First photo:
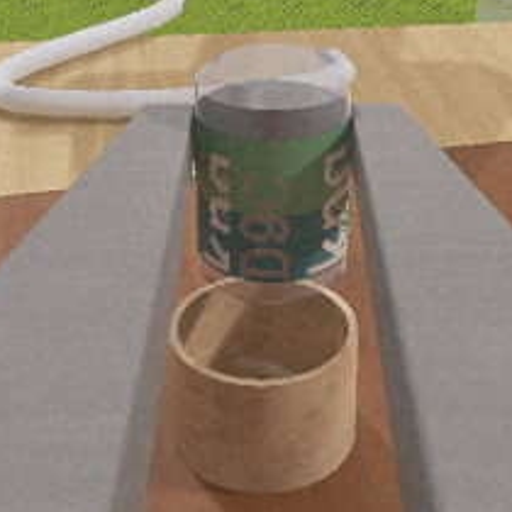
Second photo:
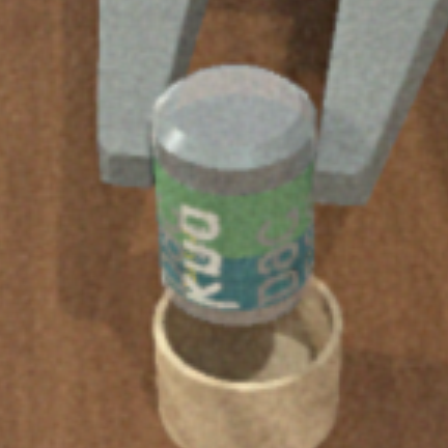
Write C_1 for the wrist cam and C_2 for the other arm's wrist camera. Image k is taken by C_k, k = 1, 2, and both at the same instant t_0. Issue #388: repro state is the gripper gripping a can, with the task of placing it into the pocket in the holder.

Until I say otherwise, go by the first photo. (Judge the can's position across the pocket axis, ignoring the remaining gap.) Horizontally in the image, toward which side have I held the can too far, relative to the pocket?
The right.
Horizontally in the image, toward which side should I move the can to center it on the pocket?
The left.
